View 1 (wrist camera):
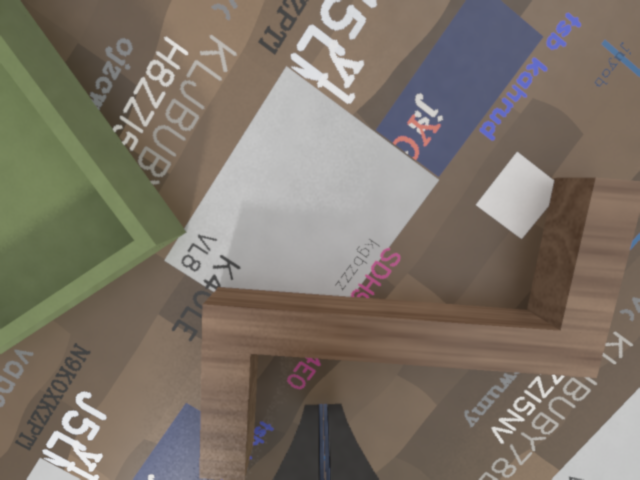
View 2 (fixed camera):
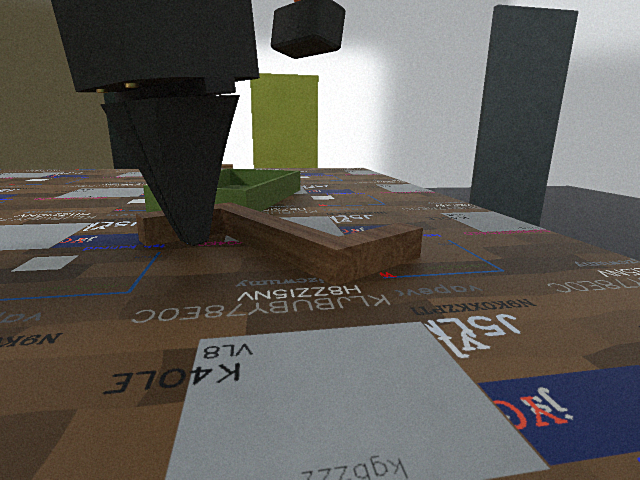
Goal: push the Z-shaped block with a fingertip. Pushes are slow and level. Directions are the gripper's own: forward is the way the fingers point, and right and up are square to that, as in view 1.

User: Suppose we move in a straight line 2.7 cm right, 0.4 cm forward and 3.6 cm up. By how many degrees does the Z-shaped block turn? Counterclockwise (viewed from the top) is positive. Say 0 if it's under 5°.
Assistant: 0

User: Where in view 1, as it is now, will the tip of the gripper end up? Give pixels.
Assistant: [403, 314]

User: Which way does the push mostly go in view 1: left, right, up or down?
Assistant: up
